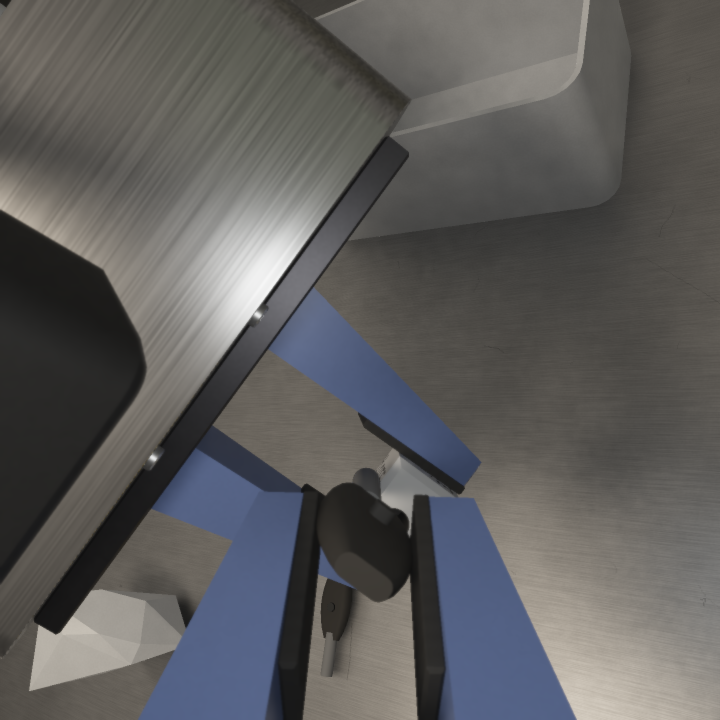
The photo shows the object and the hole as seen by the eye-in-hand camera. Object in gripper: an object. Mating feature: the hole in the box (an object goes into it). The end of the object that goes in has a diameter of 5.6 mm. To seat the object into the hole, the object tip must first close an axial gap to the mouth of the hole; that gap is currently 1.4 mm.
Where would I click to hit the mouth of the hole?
(392, 524)
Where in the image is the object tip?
(366, 481)
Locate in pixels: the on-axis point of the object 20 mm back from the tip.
(365, 509)
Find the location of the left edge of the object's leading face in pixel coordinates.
(352, 481)
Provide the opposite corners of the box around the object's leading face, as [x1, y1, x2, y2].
[352, 467, 380, 494]
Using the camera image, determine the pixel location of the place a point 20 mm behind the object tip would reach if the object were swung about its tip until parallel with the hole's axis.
(365, 509)
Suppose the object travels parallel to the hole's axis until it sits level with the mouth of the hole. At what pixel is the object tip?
(366, 479)
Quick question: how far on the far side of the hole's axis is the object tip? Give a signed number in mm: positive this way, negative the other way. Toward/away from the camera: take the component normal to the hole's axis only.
-9.6
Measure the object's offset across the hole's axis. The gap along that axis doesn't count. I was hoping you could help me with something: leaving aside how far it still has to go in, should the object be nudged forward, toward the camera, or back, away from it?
back
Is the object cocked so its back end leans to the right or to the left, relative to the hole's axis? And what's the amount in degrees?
0 degrees
